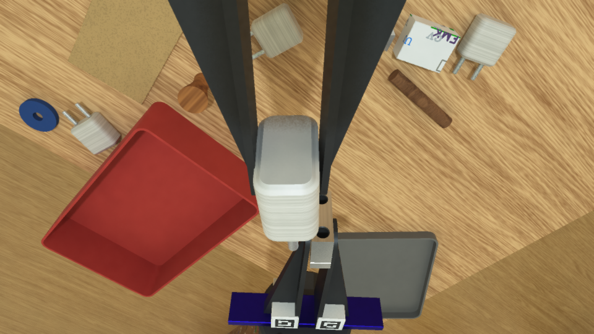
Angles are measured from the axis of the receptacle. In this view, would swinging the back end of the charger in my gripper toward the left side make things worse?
Yes
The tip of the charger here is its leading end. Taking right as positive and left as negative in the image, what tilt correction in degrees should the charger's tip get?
-2.2°
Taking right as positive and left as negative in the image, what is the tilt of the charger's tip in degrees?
2.2°
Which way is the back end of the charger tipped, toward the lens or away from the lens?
Toward the lens
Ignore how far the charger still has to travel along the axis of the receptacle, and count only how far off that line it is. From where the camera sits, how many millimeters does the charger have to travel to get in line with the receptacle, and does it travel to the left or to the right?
12 mm, to the right
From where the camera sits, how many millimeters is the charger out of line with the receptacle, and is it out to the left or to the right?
12 mm, to the left
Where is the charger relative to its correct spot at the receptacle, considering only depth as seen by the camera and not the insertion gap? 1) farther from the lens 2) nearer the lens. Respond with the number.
2
